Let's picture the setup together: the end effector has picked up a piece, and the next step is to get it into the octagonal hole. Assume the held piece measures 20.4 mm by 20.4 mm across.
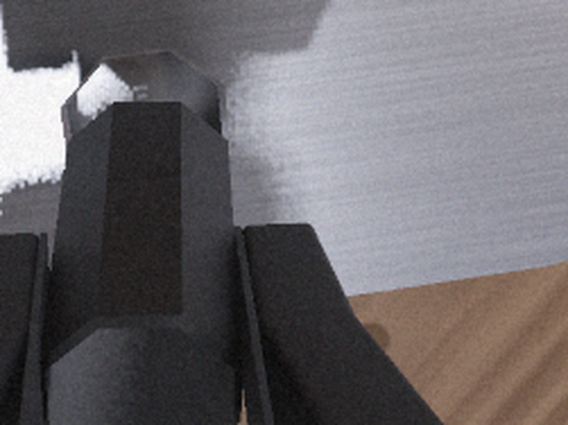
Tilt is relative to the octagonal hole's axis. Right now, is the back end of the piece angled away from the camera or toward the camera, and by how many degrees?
Away from the camera, 7 degrees
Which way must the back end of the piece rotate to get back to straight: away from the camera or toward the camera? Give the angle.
Toward the camera, 7°
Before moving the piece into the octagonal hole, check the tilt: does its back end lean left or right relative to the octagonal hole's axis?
left
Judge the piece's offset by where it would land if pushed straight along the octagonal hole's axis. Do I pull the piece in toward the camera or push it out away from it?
Push it out away from the camera, 1.0 mm.
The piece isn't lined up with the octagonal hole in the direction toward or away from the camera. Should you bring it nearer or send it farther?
Farther
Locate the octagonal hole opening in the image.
(146, 127)
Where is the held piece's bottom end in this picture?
(148, 163)
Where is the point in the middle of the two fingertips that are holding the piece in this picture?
(142, 278)
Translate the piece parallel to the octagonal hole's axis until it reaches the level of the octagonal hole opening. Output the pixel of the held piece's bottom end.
(142, 121)
